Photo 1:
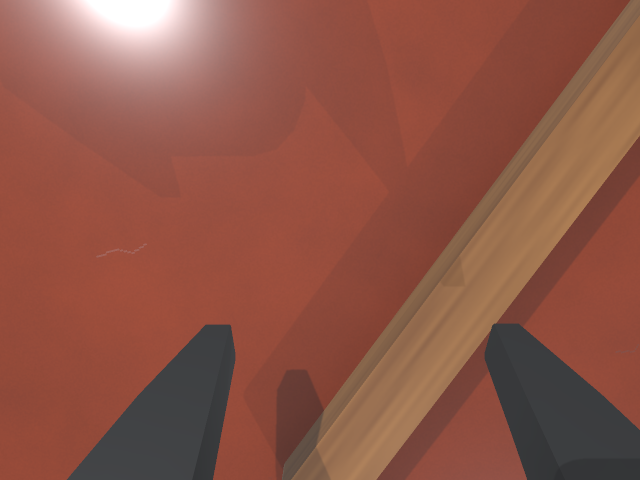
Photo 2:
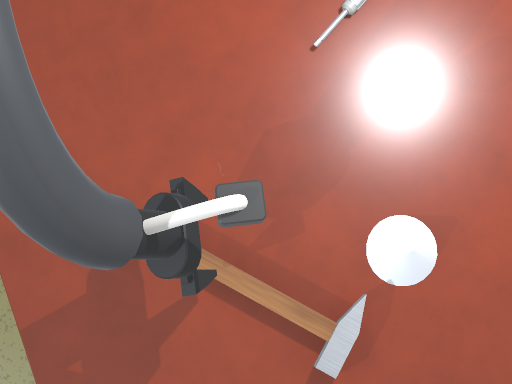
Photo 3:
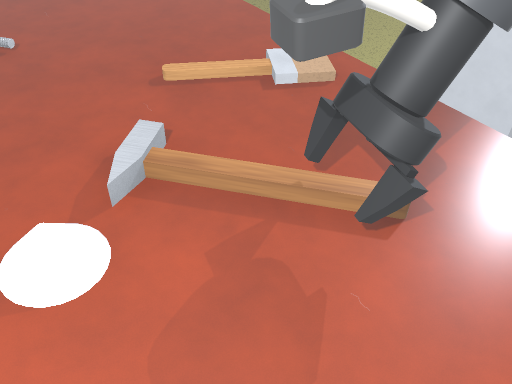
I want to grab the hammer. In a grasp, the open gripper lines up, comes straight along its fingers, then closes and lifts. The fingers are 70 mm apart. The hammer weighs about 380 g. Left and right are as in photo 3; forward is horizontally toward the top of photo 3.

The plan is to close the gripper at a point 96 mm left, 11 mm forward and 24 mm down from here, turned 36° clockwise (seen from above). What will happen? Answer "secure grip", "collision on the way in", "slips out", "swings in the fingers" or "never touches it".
collision on the way in
